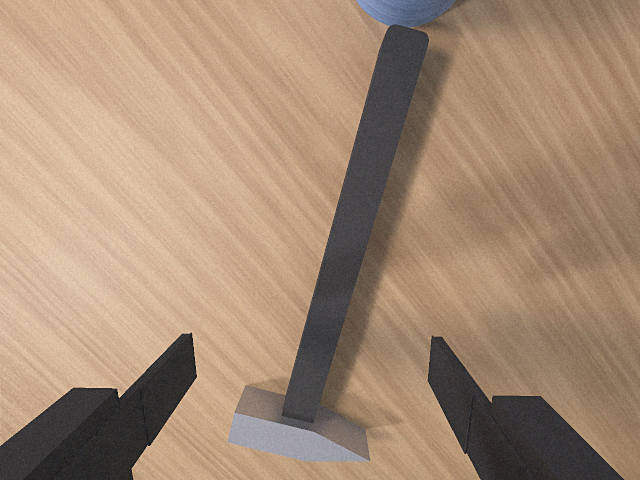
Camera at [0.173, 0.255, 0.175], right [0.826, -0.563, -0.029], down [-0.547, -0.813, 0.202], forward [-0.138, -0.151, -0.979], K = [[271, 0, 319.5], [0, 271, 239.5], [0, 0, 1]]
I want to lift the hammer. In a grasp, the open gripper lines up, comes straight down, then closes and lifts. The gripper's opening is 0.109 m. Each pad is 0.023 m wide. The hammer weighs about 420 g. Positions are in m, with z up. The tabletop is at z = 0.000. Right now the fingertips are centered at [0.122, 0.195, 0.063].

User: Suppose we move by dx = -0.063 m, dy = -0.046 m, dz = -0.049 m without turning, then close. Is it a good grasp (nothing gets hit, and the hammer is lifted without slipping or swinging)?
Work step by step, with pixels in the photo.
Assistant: Open fingertips: [202, 404] and [357, 407]
Their height above the table: 0.013 m
Way in: clear.
The fingers overlap it by 0.011 m from their tips.
Width at the pads: 0.061 m
Once gripped, the pads press on it about 15° from head-on.
Weight: about 420 g
Center of mass: [296, 403], 0.013 m horizontally from the middle of where it's gripped
The pads can hold that.
Answer: Yes.
